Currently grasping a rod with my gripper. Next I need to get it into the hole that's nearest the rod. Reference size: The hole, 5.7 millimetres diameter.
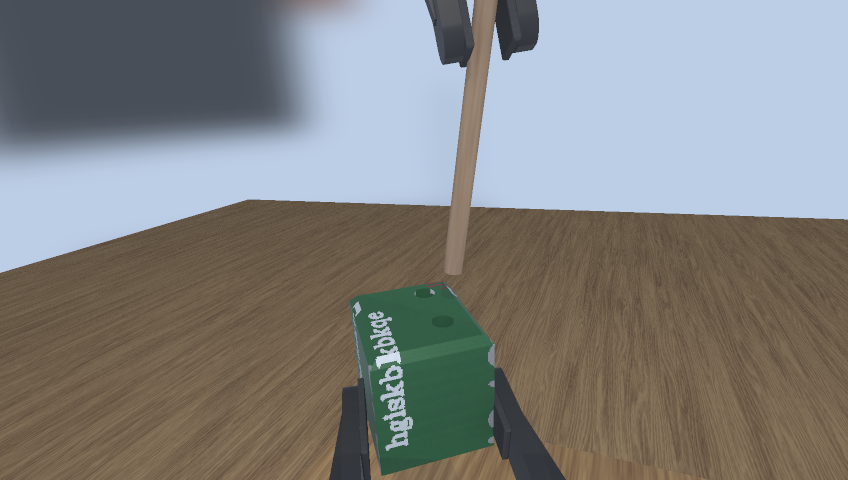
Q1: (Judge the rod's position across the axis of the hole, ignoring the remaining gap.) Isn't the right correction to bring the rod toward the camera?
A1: Yes
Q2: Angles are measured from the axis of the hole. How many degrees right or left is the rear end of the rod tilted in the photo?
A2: 8° right.
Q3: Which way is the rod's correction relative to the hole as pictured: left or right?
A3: Left
